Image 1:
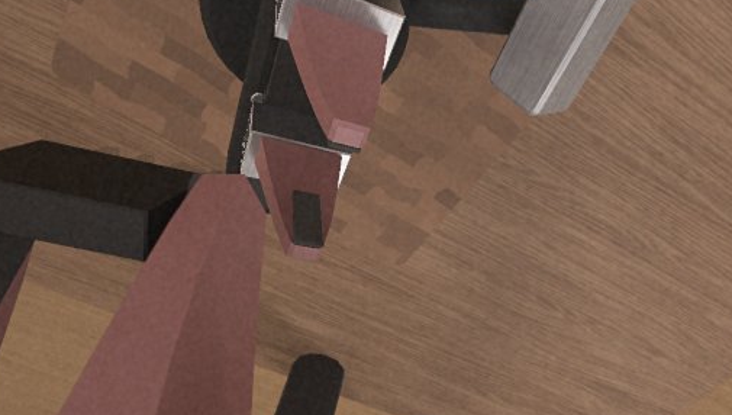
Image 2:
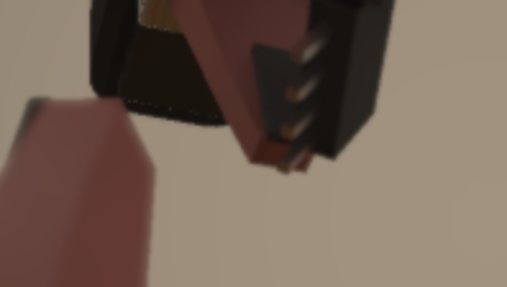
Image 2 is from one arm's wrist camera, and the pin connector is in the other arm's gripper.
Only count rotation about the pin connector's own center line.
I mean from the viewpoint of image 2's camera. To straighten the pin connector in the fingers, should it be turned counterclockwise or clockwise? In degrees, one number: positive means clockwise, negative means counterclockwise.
14
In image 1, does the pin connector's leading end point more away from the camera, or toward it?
away
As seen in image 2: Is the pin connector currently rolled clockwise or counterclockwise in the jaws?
counterclockwise
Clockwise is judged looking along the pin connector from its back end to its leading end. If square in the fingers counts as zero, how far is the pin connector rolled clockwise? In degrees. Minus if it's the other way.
14
